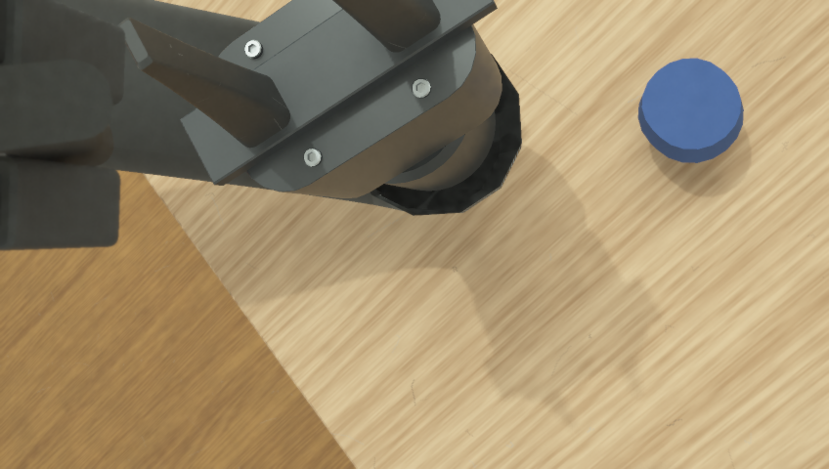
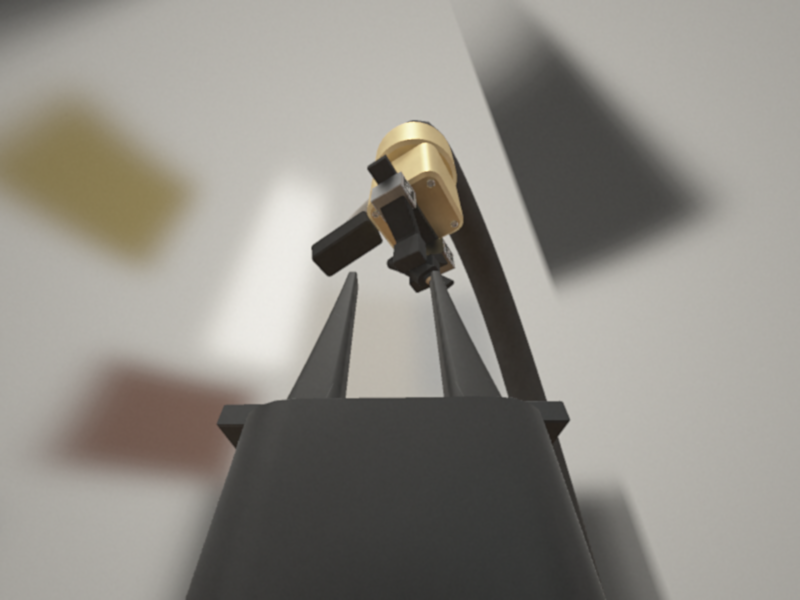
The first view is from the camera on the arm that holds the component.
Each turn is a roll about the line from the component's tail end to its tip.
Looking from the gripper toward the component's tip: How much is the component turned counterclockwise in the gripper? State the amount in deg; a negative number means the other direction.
13
